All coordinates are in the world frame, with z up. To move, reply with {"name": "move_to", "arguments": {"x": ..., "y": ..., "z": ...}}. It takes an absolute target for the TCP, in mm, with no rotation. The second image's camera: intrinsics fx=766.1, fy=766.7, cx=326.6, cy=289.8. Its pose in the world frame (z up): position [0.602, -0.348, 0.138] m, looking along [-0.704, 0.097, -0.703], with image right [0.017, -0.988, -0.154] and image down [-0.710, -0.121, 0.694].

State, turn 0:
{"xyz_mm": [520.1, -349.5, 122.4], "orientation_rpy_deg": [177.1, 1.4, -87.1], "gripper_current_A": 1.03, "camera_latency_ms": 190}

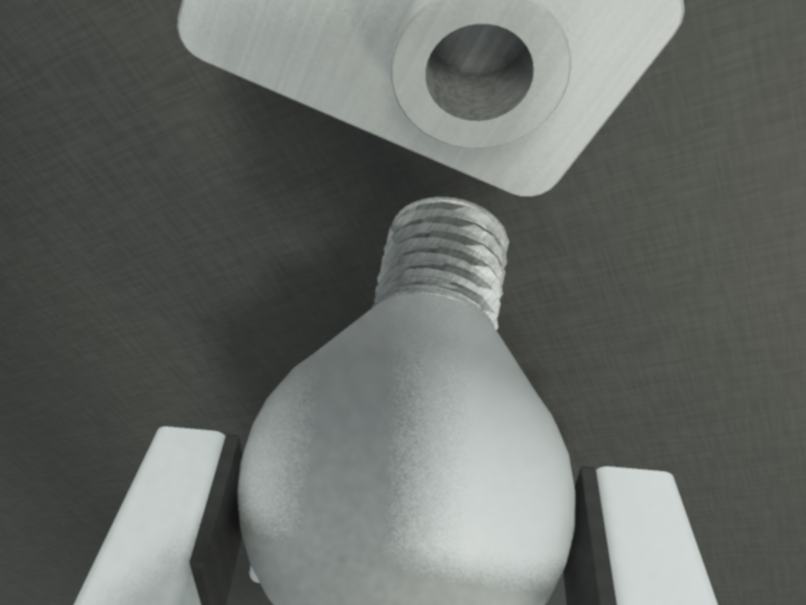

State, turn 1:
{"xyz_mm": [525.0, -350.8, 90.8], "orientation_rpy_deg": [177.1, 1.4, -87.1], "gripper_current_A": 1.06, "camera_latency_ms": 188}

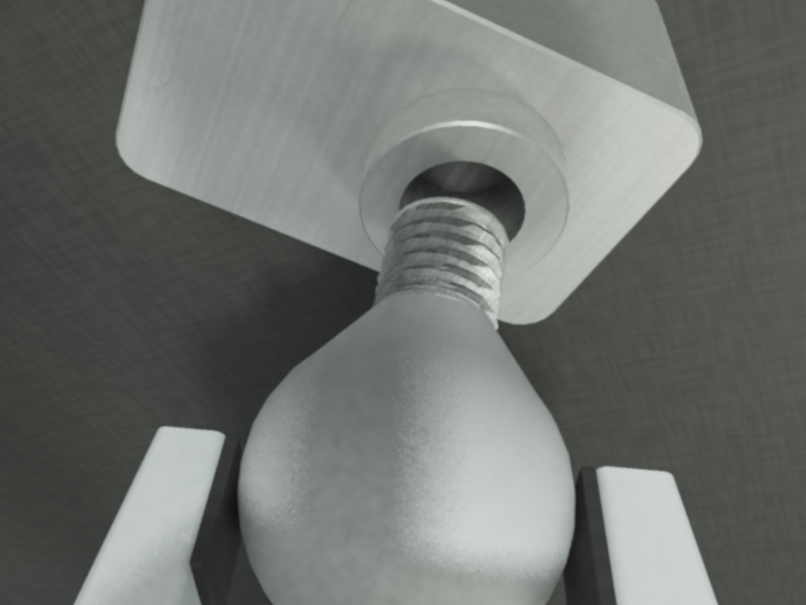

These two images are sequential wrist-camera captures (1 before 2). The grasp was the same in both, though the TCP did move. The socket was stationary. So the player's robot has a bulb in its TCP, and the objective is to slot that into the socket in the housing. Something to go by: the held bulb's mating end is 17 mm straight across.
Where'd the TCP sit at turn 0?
[520.1, -349.5, 122.4]

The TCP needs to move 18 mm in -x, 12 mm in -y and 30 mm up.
{"name": "move_to", "arguments": {"x": 507.0, "y": -362.8, "z": 120.8}}

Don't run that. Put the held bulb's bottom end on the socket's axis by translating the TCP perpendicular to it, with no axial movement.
{"name": "move_to", "arguments": {"x": 526.2, "y": -352.3, "z": 90.8}}
